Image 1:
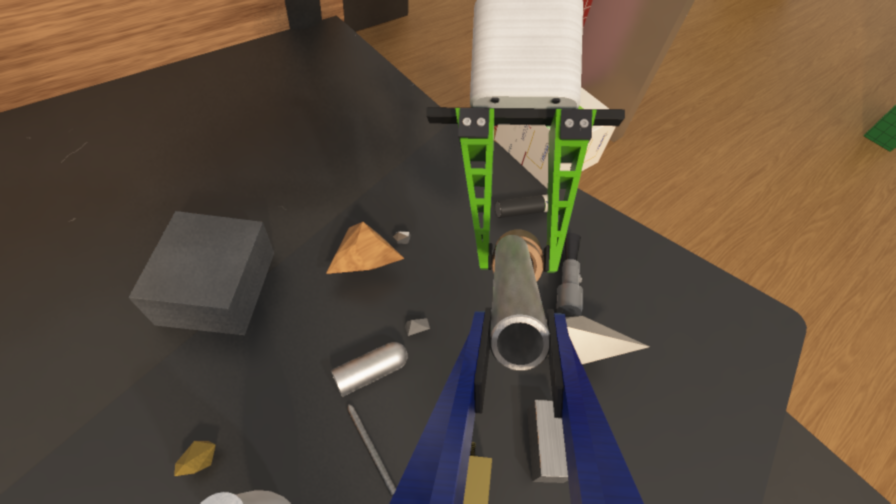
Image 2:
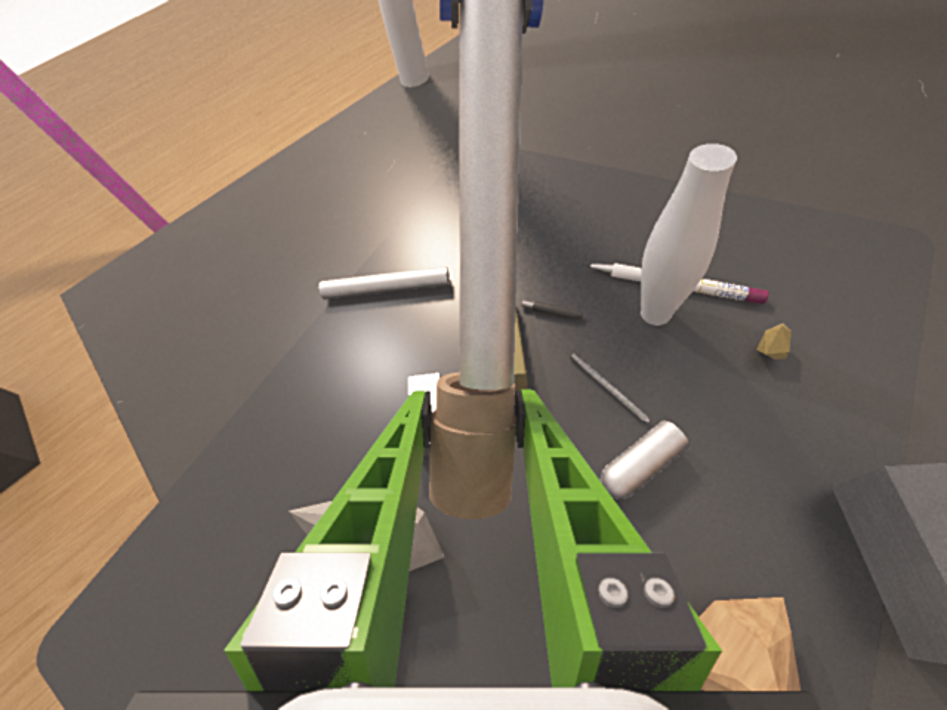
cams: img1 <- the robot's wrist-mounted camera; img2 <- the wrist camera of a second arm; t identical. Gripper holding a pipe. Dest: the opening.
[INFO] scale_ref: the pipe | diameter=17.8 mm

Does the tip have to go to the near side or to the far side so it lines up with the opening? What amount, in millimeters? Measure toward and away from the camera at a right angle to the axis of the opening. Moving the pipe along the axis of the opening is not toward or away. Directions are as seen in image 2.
9.2 mm to the far side
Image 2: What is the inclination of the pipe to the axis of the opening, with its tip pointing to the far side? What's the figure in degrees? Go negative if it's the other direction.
-2.8
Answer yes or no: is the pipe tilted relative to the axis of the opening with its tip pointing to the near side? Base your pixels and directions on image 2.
Yes
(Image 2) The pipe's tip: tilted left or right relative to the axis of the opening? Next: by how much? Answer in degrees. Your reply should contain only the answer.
2.4° right
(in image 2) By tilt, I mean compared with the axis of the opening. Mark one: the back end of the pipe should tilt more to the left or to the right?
right
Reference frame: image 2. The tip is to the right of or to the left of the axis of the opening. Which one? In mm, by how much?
3.7 mm right
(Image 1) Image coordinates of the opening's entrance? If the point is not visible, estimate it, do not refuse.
(517, 266)
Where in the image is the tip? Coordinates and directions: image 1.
(511, 250)
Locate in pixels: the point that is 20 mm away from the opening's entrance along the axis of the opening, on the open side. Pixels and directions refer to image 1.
(517, 274)
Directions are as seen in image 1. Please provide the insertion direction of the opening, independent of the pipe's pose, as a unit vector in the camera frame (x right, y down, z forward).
[0.14, -0.18, 0.97]
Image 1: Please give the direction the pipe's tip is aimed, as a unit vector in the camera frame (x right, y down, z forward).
[0.10, -0.23, 0.97]
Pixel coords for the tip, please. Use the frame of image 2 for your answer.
(486, 382)
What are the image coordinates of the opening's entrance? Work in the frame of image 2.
(475, 382)
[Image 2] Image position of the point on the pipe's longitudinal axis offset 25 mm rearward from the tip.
(487, 306)
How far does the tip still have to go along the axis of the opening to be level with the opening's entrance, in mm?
3.0 mm
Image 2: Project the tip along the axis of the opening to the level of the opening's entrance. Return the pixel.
(486, 391)
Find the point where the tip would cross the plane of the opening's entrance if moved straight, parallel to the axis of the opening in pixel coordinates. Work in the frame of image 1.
(512, 249)
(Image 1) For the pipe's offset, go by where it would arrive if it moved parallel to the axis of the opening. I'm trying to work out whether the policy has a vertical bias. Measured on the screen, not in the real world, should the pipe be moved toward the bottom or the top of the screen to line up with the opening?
Bottom
